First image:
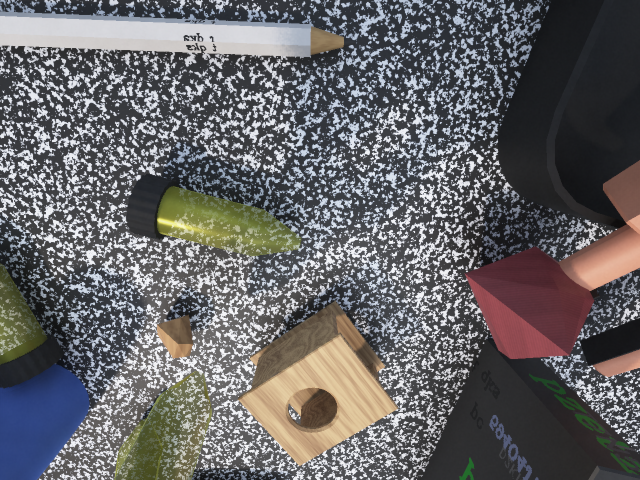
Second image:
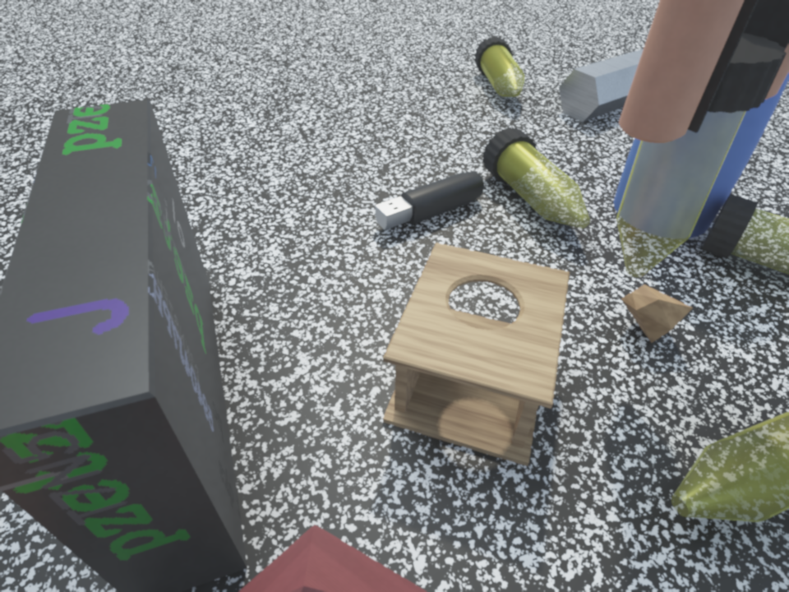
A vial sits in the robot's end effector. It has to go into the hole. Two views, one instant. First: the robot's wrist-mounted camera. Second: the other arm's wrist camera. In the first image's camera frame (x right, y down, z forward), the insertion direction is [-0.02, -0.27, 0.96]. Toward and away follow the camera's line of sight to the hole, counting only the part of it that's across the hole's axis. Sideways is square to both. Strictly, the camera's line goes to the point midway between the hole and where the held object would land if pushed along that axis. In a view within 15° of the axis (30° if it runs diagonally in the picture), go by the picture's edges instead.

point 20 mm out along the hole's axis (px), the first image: (312, 457)
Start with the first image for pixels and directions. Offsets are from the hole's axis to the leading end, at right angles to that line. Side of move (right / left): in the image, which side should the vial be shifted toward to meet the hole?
Right
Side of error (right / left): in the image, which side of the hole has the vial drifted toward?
Left
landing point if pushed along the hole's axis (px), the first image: (198, 373)
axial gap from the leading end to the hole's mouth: 1.2 mm
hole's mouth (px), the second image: (484, 300)
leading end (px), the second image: (634, 272)
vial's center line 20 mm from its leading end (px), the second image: (658, 209)
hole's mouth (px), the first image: (312, 410)
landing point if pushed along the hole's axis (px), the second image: (633, 275)
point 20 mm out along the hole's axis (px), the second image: (496, 238)
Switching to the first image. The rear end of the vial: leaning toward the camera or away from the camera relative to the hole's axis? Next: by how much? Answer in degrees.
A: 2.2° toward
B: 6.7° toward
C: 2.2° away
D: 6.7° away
C
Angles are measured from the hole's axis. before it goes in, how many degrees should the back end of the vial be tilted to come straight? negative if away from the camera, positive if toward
+2.2°
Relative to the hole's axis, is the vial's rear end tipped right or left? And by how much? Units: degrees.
right, 1.9°
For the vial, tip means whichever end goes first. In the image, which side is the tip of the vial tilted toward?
Left
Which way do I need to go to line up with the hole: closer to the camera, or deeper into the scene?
Deeper into the scene.
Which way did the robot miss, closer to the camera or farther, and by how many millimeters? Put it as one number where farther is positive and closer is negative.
-6.5 mm
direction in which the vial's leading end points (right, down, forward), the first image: [-0.04, -0.31, 0.95]
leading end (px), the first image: (197, 376)
